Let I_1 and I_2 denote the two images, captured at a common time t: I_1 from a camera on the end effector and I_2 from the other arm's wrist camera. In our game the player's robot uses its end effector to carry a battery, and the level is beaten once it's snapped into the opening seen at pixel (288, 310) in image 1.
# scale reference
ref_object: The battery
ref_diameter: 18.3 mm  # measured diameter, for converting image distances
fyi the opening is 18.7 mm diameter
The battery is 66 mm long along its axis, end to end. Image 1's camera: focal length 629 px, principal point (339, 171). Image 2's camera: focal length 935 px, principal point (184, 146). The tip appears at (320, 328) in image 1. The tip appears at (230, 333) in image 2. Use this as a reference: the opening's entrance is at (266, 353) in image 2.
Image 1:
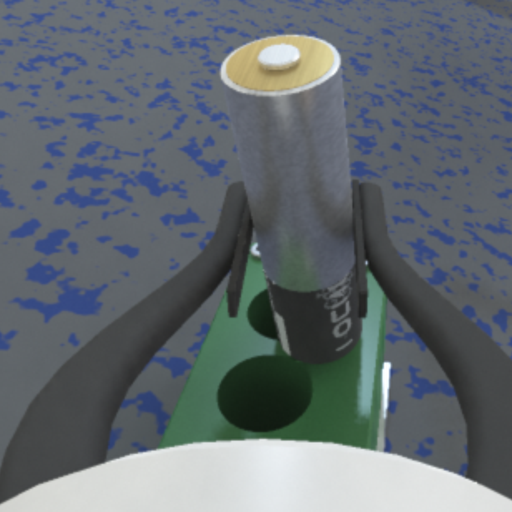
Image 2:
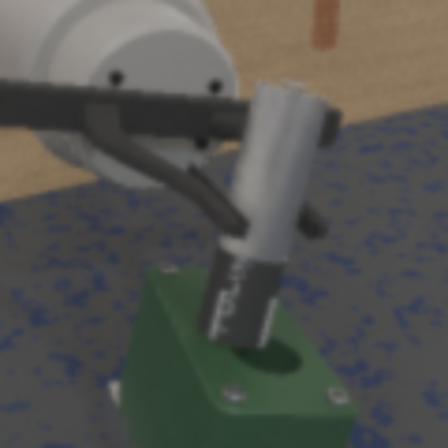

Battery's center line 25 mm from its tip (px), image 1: (307, 247)
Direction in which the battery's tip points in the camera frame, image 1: [0.07, 0.78, 0.62]
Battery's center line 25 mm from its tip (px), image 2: (254, 241)
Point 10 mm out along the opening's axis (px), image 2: (276, 319)
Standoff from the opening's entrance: 1.5 mm
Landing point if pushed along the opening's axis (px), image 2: (229, 338)
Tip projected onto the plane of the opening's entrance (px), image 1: (320, 333)
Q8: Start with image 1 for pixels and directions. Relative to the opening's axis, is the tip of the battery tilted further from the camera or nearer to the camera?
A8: Further
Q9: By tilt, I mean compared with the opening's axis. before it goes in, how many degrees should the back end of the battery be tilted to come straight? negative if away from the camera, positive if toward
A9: -7.9°
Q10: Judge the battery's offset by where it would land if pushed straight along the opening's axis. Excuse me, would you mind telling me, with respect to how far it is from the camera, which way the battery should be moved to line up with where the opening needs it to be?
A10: Farther from the camera
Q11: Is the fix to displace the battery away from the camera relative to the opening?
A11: Yes
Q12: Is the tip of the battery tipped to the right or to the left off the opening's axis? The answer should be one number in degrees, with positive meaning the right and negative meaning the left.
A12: 4.9
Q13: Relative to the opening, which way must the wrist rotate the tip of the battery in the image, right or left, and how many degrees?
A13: Left, 4.9 degrees
